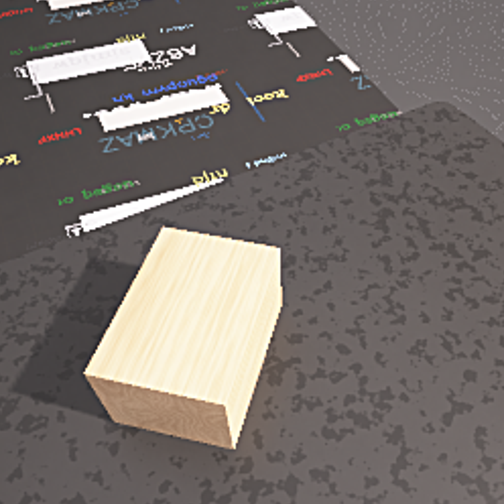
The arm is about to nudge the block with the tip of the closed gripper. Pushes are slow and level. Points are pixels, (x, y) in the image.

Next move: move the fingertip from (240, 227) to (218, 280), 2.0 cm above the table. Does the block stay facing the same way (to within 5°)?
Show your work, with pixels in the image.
In the image, it goes mostly down.
The center of mass is at (197, 334). Projected to the push's height, it's at (196, 330).
The push's line passes through the center of mass.
Pushing down, through the center of mass, slides it with almost no turn.
Answer: Yes
